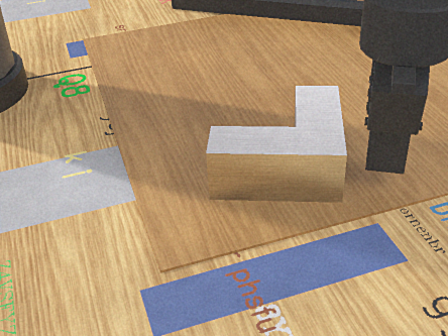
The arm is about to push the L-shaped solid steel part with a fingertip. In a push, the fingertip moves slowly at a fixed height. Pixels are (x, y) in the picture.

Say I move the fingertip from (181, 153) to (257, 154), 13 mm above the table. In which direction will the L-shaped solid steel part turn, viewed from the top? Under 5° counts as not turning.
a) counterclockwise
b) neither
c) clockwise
b
